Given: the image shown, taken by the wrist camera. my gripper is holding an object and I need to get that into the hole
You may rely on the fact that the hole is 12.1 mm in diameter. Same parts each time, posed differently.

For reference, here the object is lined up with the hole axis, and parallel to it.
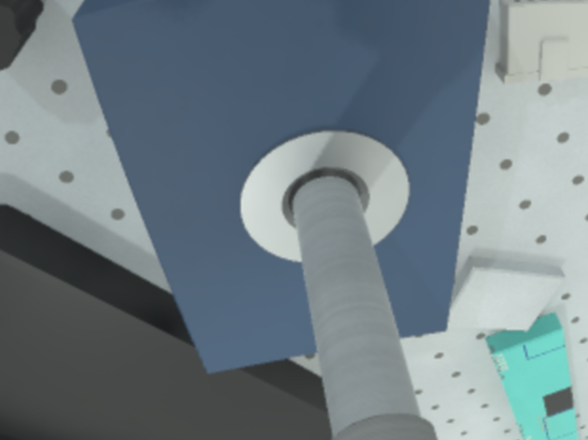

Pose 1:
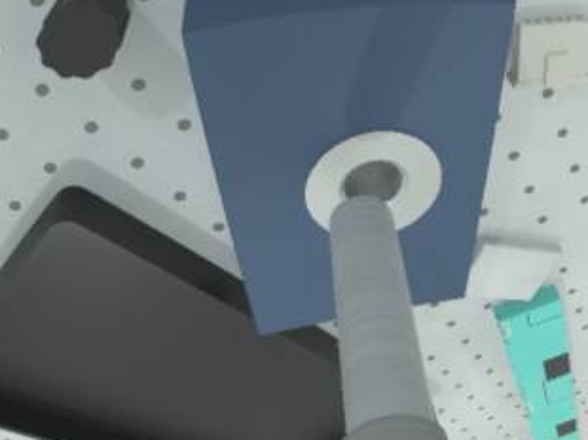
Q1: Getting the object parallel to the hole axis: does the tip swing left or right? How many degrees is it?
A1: Left, 5°
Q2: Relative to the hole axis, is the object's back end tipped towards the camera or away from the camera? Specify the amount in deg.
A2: Towards, 8°
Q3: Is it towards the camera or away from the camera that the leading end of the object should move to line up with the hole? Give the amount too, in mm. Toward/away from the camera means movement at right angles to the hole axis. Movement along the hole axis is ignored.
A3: Away, 8.8 mm
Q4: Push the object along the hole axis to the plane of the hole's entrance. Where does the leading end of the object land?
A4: (343, 163)
